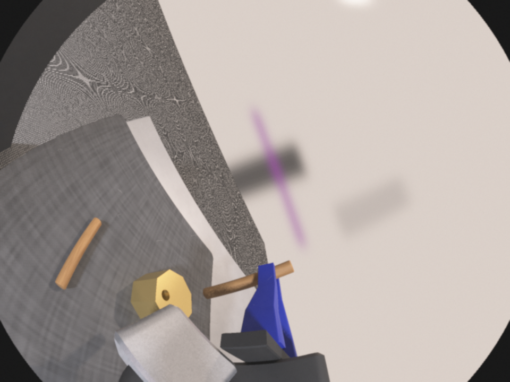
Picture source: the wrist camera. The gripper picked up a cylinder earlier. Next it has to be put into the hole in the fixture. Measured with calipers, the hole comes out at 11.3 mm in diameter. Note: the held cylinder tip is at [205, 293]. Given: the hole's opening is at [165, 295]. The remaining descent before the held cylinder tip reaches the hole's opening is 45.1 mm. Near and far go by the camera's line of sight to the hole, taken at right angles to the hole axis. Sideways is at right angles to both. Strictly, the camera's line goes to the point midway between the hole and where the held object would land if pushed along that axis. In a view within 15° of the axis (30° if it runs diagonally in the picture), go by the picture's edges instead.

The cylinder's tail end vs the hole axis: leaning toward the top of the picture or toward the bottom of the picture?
up

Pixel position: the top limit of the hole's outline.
[164, 289]

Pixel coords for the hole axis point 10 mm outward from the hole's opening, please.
[173, 294]

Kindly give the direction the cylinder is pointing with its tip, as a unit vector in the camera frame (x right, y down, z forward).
[-0.91, 0.40, 0.06]

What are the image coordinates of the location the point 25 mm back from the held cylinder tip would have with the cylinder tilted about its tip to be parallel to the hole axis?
[234, 288]

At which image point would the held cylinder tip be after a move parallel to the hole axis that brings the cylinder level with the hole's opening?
[164, 298]
